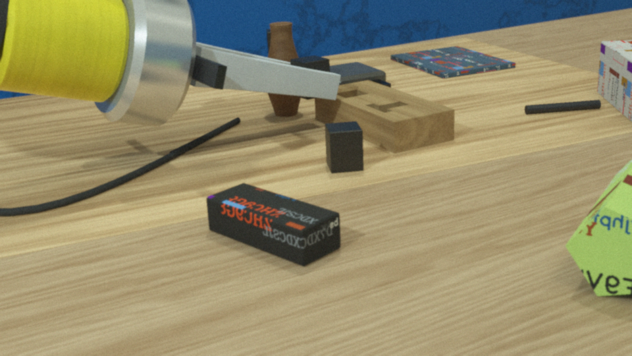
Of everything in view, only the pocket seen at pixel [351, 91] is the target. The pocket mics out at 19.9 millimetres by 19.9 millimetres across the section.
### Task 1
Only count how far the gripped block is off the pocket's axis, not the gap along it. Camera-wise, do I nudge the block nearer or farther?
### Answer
farther
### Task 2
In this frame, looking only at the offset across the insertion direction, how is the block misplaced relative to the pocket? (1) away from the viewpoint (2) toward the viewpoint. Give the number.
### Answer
2
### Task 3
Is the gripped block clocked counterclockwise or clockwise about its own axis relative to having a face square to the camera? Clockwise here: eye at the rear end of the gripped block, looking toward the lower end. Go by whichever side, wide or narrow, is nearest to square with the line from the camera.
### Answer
counterclockwise
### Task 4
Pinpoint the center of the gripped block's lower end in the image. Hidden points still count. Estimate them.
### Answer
[311, 95]
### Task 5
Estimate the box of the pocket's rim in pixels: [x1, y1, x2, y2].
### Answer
[331, 86, 372, 97]
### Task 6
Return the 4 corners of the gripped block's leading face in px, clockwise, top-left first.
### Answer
[293, 95], [316, 91], [330, 95], [307, 99]
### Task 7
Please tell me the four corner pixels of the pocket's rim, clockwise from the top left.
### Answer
[331, 91], [356, 86], [372, 92], [346, 97]
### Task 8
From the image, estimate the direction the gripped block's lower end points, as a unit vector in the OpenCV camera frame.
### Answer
[0.06, 0.94, 0.33]
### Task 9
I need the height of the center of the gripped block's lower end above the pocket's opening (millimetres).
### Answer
2.5 mm
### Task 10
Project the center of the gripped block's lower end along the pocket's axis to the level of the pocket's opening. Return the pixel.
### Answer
[311, 99]
